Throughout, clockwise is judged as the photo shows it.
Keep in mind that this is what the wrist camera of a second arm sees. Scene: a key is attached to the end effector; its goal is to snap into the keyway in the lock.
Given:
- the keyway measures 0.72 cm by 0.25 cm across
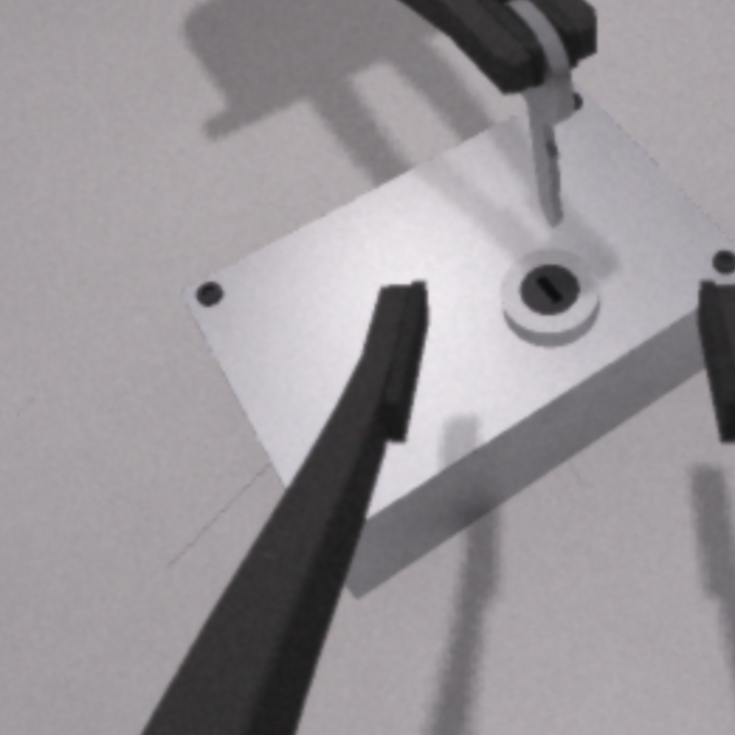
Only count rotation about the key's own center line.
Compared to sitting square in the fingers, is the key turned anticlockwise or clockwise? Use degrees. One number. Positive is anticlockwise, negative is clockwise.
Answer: -4.7
